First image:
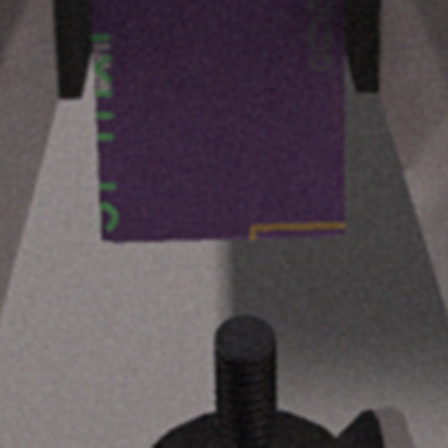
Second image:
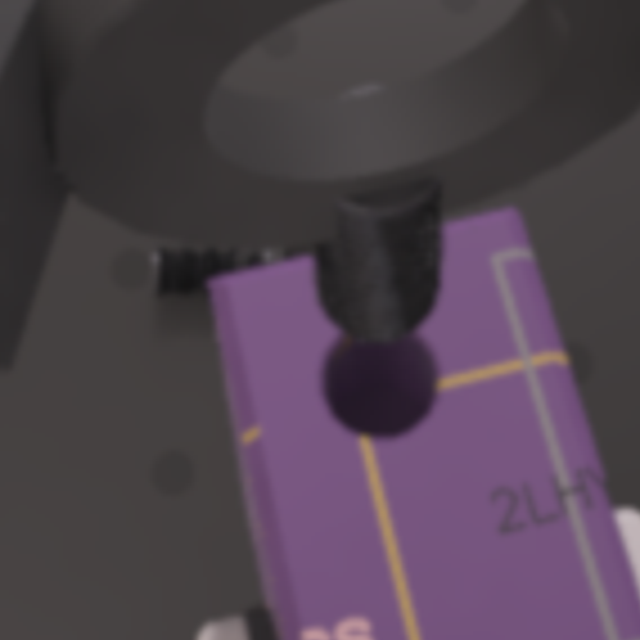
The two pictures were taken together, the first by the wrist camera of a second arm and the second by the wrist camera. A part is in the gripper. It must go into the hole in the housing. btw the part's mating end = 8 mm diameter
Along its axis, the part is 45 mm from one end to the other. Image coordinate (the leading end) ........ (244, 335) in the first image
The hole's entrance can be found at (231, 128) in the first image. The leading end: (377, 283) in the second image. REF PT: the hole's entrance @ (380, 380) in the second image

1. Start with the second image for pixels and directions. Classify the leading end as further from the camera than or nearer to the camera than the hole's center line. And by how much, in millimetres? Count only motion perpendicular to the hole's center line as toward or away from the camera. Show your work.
The second image: leading end at (377, 283), hole at (380, 380)
The first image: leading end at (244, 335), hole at (231, 128)
Let g be the gap along the axis, d the offset away from the second image's camera, and s the offset to the right in the second image
s ≈ -0.1 mm
In the second image it looks 5.6 mm out along the axis: 0.36 g + 0.93 d = 5.6
In the first image it looks 24.1 mm out along the axis: 0.88 g - 0.46 d + 0.13 s = 24.1
Solving: g = 25.4 mm, d = -3.8 mm
Final answer: 3.8 mm nearer
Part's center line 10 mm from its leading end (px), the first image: (246, 407)
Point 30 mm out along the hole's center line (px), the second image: (379, 192)
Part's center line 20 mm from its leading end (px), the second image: (377, 126)
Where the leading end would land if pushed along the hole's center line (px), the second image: (378, 432)
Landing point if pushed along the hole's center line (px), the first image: (241, 143)
